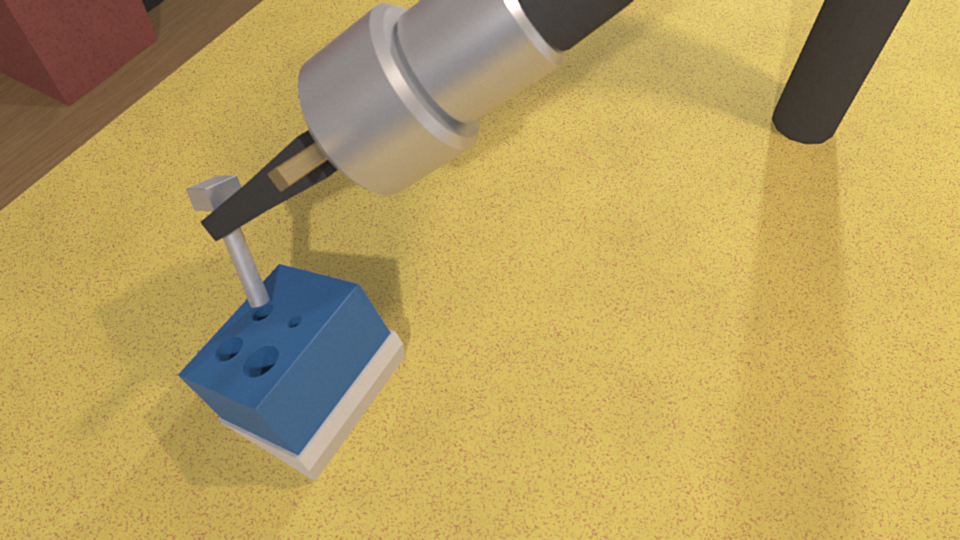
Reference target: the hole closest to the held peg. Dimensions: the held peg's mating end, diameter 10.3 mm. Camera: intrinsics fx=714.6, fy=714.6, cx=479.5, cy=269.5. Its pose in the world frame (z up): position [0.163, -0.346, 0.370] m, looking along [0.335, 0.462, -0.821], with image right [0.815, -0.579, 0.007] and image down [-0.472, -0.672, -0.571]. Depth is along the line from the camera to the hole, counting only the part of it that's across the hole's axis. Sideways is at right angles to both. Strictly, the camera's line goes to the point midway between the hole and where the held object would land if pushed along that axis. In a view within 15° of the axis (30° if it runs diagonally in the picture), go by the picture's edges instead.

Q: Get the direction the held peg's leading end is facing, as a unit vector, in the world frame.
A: [-0.10, -0.56, -0.83]
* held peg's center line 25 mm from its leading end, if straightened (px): (234,270)
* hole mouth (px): (262,311)
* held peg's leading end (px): (260,302)
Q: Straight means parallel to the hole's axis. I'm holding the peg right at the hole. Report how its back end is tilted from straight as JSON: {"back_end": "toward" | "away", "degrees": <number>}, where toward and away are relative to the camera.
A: {"back_end": "away", "degrees": 13}
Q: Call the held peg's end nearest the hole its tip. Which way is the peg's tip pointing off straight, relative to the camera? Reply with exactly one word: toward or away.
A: toward
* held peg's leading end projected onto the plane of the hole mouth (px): (263,306)
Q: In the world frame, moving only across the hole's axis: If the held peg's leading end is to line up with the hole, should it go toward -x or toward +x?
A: -x
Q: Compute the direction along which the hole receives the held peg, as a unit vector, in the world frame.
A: [0.16, -0.35, -0.92]
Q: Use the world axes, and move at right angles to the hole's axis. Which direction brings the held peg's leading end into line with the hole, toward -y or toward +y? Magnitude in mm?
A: 3.6 mm -y
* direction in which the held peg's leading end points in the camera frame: [0.24, 0.89, 0.39]
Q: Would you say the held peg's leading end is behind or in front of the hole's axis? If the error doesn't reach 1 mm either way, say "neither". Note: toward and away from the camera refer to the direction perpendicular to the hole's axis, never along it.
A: behind
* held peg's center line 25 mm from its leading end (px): (242,260)
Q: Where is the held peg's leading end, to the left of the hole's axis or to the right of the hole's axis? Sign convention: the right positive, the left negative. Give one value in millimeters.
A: 2.0
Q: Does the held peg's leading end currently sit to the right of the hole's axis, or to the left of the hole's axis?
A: right
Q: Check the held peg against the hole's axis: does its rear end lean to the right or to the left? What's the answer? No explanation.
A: right
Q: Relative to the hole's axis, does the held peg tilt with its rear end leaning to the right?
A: yes
